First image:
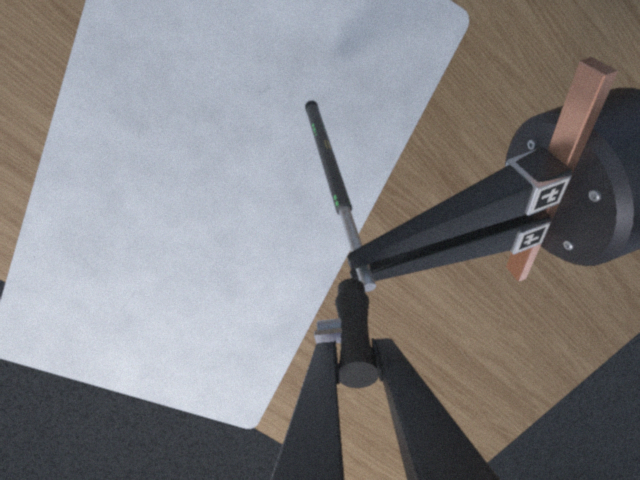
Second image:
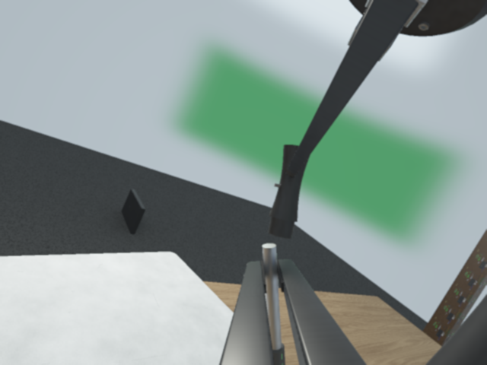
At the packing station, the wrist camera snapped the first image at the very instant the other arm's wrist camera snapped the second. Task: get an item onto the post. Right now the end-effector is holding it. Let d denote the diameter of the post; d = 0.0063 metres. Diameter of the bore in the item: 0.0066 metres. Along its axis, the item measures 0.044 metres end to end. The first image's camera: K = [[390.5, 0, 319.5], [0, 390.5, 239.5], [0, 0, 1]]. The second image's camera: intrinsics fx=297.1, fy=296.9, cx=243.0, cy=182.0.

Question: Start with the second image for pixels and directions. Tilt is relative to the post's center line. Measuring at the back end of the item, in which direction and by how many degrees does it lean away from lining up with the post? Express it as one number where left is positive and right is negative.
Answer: -15°

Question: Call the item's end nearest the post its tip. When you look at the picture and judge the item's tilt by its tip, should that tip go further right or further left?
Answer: The tip should go further right.

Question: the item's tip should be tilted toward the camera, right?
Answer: no

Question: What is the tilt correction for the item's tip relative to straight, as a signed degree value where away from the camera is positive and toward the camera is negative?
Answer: +10°

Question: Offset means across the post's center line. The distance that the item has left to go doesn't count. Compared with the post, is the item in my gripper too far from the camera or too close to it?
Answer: It's too far from the camera.

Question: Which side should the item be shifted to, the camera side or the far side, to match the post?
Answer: The camera side, 8.7 mm.
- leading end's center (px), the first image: (351, 288)
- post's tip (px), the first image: (369, 287)
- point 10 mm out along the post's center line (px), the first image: (375, 306)
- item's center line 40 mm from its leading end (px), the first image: (357, 365)
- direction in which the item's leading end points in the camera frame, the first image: [0.01, -0.57, 0.82]
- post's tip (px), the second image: (269, 245)
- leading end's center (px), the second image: (279, 235)
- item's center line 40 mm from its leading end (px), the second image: (295, 156)
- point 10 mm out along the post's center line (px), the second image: (267, 224)
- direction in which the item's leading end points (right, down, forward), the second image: [-0.21, 0.98, -0.04]
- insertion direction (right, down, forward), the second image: [0.07, 0.99, 0.11]
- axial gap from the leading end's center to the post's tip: 1.9 mm
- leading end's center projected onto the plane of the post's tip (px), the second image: (279, 239)
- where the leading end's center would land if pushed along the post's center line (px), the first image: (350, 284)

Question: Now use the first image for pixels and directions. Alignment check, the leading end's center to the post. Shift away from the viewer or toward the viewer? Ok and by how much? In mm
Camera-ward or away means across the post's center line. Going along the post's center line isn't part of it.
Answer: away, 6.5 mm

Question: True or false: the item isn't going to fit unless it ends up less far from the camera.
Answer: False
